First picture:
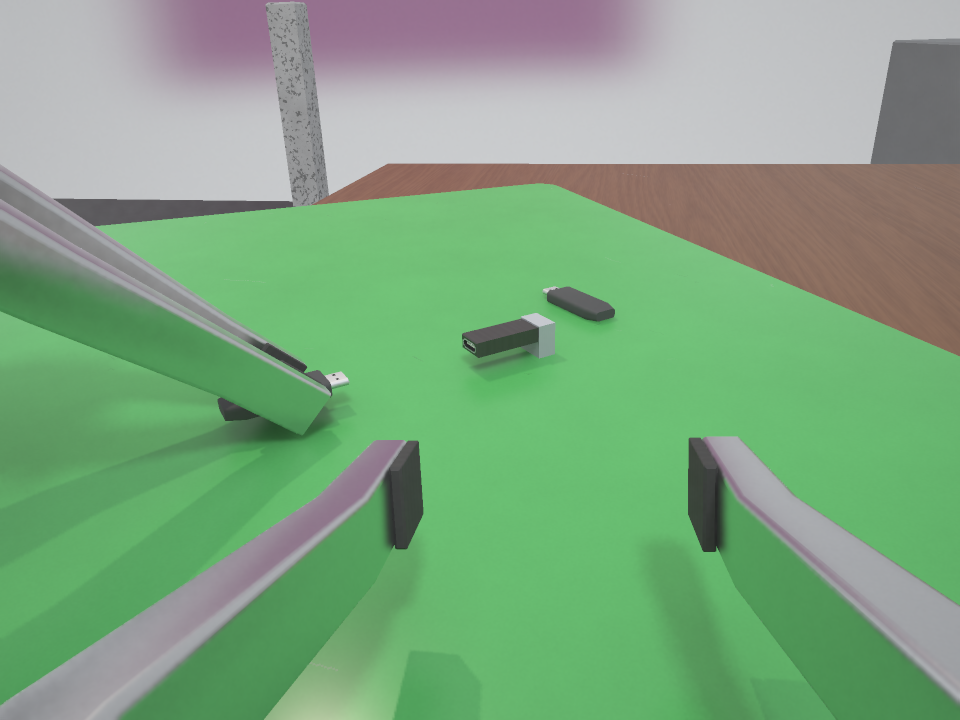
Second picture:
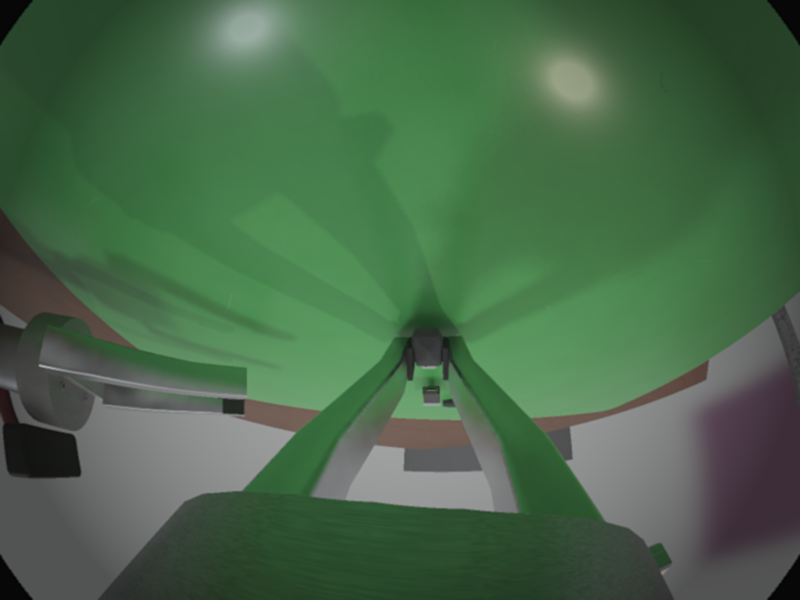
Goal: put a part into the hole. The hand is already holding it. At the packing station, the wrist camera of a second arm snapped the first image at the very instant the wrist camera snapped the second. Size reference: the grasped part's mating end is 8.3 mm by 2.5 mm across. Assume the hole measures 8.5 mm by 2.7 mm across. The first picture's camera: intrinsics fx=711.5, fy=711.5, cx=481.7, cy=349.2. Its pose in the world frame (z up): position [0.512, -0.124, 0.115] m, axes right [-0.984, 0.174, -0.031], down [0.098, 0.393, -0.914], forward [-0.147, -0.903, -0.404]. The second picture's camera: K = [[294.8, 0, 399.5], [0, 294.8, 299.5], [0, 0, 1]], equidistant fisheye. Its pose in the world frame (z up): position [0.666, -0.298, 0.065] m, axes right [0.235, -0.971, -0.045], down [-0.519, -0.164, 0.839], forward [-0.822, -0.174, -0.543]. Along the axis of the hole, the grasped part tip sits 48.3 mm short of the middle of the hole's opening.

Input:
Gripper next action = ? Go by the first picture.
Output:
It's lined up and straight, so push it straight in.
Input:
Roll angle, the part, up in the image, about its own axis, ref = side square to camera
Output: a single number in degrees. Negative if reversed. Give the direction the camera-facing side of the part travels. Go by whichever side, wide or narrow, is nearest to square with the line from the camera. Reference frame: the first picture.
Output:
-26
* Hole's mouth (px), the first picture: (469, 345)
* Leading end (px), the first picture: (345, 377)
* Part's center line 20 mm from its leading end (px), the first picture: (287, 392)
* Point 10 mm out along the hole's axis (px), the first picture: (445, 351)
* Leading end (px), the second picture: (429, 366)
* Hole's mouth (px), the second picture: (431, 390)
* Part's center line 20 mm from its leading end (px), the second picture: (428, 352)
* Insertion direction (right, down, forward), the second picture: [0.12, 0.54, 0.83]
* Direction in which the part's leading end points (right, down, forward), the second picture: [0.12, 0.54, 0.83]
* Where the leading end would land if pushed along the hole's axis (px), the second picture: (431, 390)
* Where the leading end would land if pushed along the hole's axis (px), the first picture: (469, 345)
